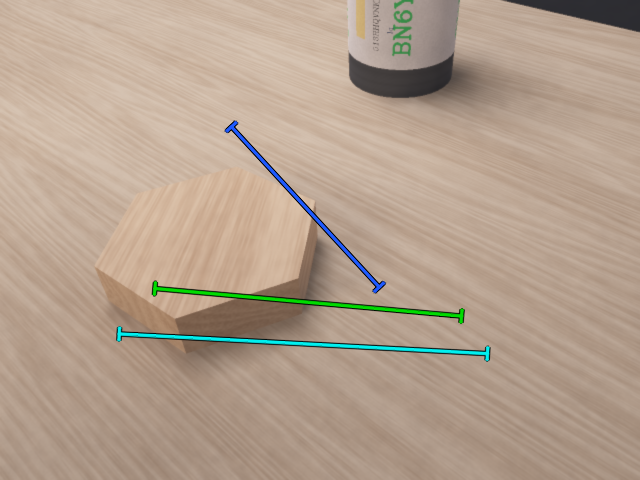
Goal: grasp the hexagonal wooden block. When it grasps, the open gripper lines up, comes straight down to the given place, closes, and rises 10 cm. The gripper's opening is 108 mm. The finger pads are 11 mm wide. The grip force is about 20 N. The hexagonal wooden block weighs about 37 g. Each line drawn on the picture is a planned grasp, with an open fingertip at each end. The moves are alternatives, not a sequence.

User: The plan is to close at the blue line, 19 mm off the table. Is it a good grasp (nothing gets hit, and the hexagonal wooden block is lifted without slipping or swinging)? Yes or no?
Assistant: No

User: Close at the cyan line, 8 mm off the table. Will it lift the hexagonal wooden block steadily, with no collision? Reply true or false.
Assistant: false
